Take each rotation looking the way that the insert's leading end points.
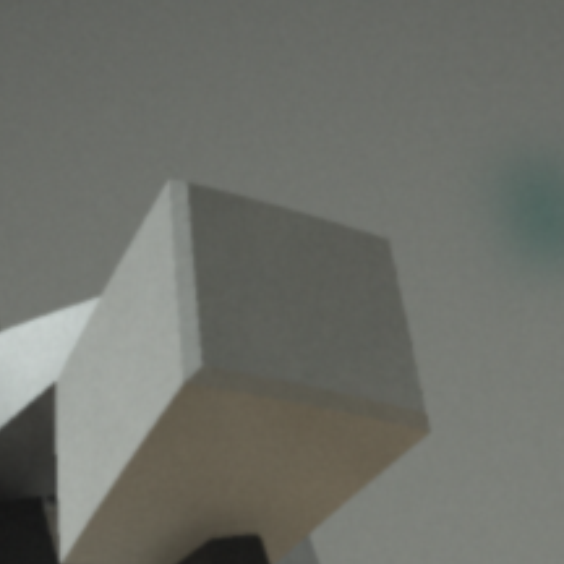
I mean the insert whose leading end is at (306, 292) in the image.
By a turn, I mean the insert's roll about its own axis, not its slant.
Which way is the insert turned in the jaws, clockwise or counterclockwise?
Counterclockwise
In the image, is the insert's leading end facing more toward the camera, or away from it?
Toward
